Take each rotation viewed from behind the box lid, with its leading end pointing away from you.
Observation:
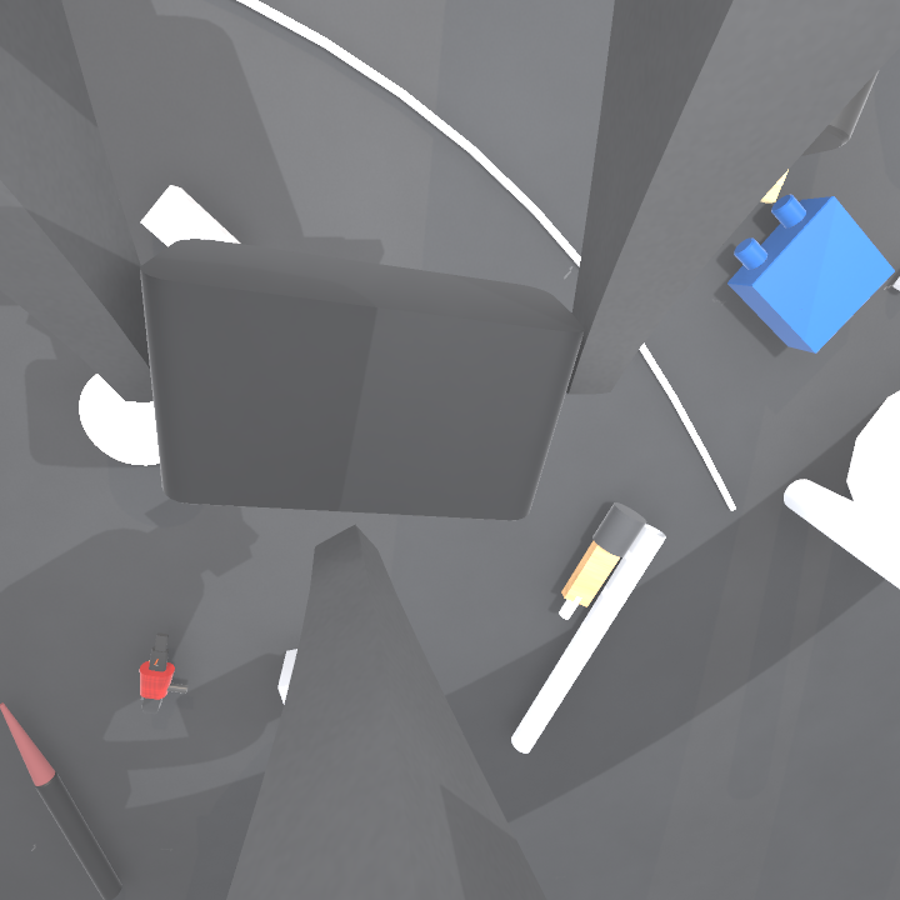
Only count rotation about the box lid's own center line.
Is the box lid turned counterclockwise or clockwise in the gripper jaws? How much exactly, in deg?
counterclockwise, 5.3 degrees
